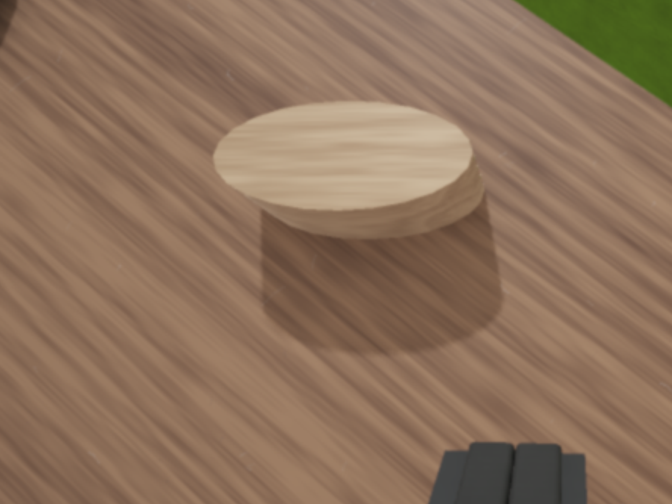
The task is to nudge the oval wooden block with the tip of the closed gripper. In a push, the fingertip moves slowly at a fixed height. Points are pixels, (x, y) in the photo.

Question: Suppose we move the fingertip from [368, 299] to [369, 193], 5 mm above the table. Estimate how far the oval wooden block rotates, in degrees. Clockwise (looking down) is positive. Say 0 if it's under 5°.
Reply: 0
